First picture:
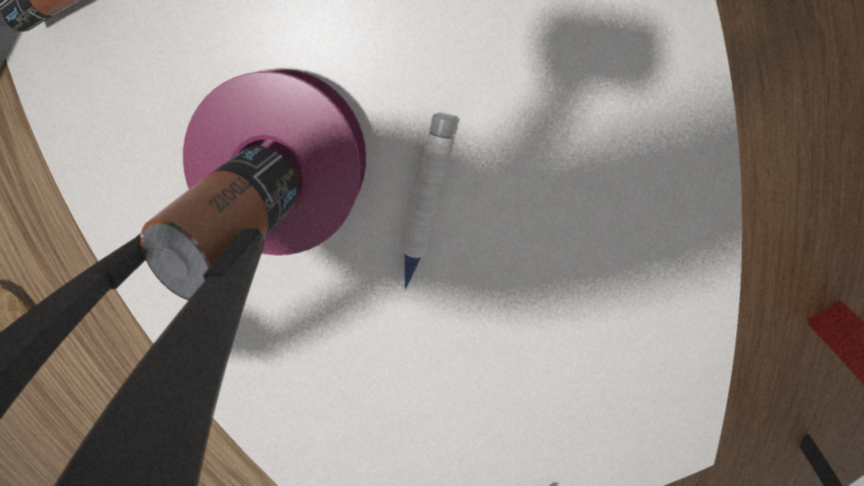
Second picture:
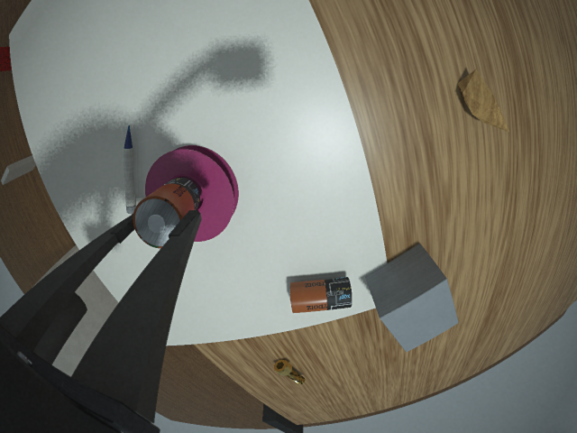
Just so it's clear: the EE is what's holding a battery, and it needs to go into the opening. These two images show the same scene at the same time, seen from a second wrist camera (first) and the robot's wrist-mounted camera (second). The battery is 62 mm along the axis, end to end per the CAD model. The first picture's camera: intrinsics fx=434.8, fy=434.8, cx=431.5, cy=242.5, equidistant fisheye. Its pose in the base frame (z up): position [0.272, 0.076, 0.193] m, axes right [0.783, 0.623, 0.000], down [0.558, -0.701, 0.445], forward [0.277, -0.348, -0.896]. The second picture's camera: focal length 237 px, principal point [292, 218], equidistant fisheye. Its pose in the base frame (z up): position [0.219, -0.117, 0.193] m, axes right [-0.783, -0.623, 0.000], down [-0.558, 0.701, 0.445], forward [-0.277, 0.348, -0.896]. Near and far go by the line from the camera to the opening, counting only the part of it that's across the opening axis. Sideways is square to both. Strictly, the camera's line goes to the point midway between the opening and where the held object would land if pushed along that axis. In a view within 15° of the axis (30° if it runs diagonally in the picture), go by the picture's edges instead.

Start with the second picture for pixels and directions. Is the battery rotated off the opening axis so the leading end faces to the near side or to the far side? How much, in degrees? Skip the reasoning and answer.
13° to the far side

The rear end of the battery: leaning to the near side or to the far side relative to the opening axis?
Near side

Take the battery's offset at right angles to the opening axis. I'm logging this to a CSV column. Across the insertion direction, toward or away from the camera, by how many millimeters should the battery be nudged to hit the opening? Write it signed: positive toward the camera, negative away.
1

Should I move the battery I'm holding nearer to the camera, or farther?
I should move it nearer.

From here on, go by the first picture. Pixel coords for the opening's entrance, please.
[266, 176]

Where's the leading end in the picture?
[265, 181]

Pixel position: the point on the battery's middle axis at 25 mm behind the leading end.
[232, 209]

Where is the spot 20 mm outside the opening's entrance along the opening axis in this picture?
[249, 192]

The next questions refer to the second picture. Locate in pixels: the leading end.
[181, 197]

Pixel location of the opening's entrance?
[184, 195]

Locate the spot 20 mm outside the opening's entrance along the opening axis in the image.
[174, 205]

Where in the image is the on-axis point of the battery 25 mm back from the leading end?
[172, 205]

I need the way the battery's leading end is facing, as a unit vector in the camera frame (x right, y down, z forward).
[-0.20, -0.33, 0.92]

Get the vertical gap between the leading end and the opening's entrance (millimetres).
5

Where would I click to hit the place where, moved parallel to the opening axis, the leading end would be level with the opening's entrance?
[183, 194]

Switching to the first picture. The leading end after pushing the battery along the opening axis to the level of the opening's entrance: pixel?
[269, 177]
